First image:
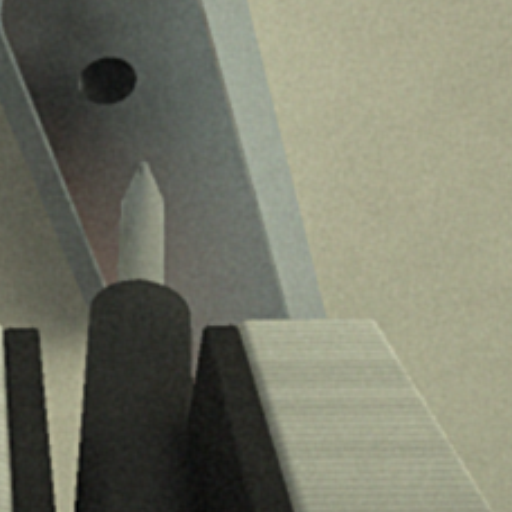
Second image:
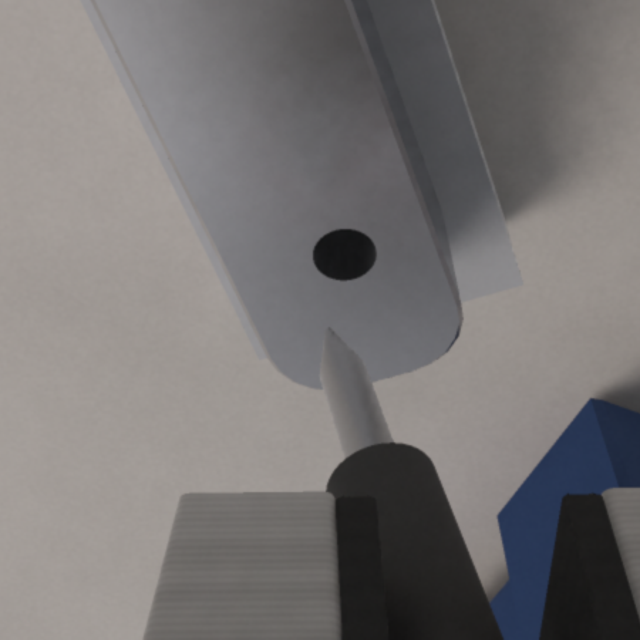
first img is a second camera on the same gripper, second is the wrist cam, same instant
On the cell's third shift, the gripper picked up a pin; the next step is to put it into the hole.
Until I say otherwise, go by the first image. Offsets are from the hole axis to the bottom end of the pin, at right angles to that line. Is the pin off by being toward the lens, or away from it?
Away from the lens, 1.6 mm.

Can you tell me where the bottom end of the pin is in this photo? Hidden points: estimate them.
(143, 163)

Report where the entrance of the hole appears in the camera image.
(107, 81)

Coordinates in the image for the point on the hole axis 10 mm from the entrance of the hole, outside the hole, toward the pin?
(121, 141)

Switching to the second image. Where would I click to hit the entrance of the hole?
(344, 255)

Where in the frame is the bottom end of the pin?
(328, 330)

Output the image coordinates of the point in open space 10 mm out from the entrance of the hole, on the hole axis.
(350, 324)

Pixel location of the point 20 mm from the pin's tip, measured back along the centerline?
(387, 503)

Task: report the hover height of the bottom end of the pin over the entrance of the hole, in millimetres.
12.0

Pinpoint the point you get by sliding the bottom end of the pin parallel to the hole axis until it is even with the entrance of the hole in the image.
(323, 245)

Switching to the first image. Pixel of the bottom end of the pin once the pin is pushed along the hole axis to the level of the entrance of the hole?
(126, 90)
